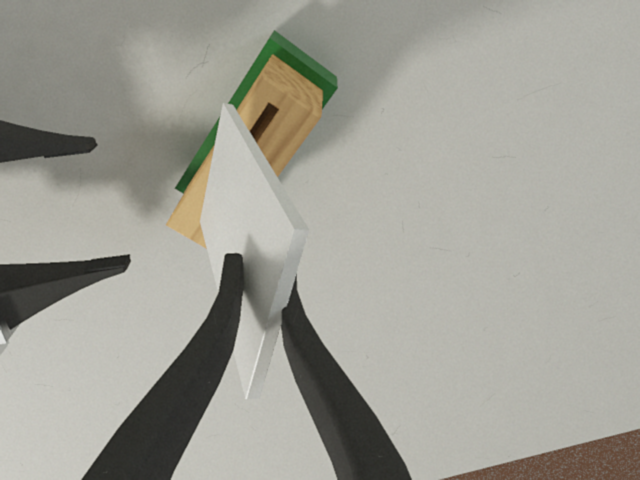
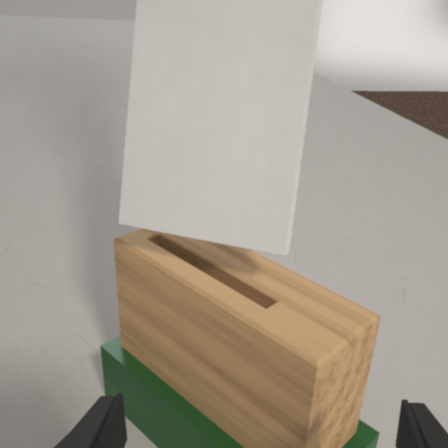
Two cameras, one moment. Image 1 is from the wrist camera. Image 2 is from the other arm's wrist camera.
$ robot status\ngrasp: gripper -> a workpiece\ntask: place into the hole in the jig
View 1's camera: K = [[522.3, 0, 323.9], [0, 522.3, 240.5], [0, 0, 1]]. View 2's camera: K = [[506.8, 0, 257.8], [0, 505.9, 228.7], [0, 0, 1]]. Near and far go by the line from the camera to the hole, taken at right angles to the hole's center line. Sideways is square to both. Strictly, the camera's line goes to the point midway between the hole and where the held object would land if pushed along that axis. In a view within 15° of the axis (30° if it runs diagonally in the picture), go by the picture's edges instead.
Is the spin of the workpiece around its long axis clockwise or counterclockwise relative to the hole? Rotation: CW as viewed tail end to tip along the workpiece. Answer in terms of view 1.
Counterclockwise

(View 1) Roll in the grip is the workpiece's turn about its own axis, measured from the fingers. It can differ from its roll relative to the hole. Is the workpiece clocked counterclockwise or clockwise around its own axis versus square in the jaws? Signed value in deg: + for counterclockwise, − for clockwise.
-16

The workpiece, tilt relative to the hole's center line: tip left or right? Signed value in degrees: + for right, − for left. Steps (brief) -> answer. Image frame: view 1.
Tip at (215, 165)
50 mm back along its center line: (238, 225)
If it were straight, that would be at (184, 225)
The difference has a component of 48.5 px right
At about 3.33 px/mm, that's 48.5 / 3.33 = 14.6 mm
Its tail end leans asin(14.6 / 50) = 17° that way, so its tip points left
=> -17

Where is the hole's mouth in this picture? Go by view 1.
(240, 155)

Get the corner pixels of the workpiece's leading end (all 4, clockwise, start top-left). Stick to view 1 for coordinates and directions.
(223, 102), (232, 104), (208, 222), (199, 221)

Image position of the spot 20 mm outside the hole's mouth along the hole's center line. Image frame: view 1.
(232, 174)

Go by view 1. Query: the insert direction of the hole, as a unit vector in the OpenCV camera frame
[0.01, -0.49, 0.87]

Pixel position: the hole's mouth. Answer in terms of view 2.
(207, 266)

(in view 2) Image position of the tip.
(199, 238)

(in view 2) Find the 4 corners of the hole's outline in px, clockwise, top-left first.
(147, 238), (159, 233), (278, 300), (266, 307)

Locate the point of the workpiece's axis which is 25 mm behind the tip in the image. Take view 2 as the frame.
(209, 144)

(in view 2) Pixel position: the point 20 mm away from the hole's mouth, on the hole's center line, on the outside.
(208, 203)

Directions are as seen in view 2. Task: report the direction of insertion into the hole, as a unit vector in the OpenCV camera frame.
[-0.06, 0.89, 0.45]

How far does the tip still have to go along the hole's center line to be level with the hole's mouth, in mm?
13.0 mm

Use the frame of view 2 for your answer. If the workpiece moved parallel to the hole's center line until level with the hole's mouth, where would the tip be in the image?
(198, 279)

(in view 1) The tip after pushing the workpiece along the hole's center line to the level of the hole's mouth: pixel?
(221, 154)

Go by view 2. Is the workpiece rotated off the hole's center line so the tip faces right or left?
Left

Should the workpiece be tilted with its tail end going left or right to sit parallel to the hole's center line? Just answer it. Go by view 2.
Left
